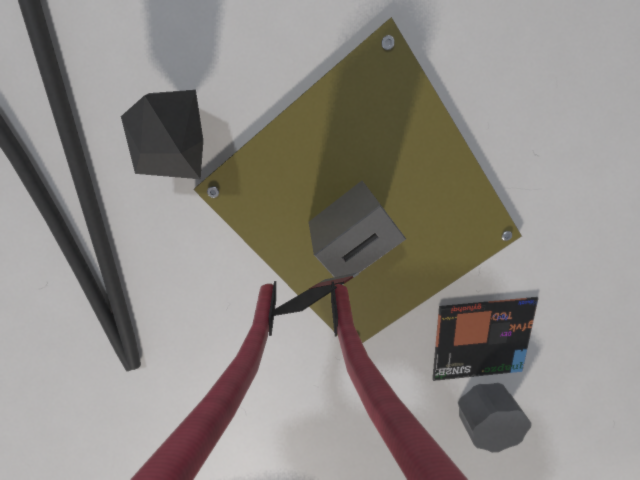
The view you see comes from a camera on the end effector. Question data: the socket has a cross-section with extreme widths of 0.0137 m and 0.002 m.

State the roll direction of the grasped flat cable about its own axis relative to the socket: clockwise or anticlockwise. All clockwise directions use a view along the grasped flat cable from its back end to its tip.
Clockwise
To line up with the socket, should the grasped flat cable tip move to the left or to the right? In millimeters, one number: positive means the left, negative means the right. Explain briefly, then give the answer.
Tip at (341, 276), socket at (360, 247)
Gap along the axis ≈ 12.0 mm
Pushed straight in, it lands at (336, 259)
Its miss has a component of 26.7 px to the left
Scale that way ≈ 2.97 px/mm
Offset = 26.7 / 2.97 = 9.0 mm
Final answer: -9.0
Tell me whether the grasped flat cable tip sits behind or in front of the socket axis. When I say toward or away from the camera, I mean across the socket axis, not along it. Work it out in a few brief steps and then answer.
Tip at (341, 276), socket at (360, 247)
Gap along the axis ≈ 12.0 mm
Pushed straight in, it lands at (336, 259)
Its miss has a component of 3.5 px away from the viewer
Scale that way ≈ 2.64 px/mm
Offset = 3.5 / 2.64 = 1.3 mm
Final answer: Behind
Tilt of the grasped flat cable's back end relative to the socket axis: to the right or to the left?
Left
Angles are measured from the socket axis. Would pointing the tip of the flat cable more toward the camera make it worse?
No
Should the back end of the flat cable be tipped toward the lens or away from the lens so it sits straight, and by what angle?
Away from the lens, 23°
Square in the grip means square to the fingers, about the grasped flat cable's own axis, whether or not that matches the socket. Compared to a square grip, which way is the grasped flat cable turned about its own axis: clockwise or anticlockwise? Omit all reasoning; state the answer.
Anticlockwise
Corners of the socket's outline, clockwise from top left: (342, 257), (375, 233), (378, 237), (345, 261)
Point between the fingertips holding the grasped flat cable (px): (303, 289)
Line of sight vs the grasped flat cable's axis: 31°
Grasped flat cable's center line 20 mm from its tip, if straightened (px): (351, 314)
